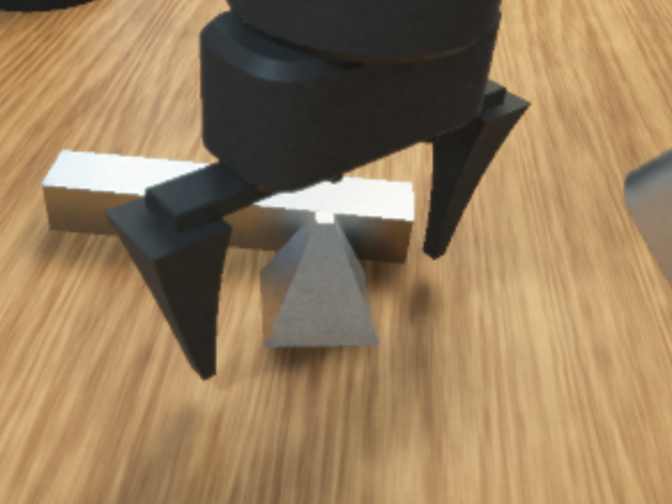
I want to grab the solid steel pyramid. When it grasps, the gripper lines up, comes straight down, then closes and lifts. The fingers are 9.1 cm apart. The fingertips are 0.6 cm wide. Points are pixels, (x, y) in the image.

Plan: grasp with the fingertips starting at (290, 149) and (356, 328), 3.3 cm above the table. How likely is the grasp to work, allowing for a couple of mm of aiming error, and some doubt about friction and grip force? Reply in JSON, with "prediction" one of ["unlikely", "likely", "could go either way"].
{"prediction": "could go either way"}
